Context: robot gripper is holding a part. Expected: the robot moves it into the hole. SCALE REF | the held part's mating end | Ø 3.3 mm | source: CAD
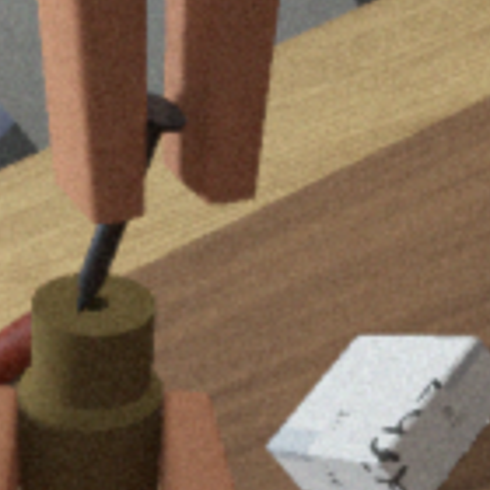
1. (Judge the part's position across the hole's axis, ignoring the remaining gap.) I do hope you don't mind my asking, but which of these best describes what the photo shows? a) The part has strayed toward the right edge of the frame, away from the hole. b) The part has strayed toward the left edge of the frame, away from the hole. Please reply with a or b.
b

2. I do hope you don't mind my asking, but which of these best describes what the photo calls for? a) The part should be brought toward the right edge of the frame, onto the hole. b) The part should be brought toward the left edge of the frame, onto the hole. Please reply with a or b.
a

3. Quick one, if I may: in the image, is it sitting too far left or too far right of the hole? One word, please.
left

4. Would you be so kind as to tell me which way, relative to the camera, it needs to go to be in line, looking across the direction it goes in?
Away from the camera

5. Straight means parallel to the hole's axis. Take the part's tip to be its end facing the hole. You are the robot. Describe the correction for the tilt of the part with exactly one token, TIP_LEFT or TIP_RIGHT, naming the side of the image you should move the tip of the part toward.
TIP_RIGHT

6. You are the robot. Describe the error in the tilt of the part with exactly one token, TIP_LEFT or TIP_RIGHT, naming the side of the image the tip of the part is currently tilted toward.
TIP_LEFT

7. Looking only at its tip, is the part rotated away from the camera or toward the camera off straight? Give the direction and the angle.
Away from the camera, 3°

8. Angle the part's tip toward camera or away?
toward
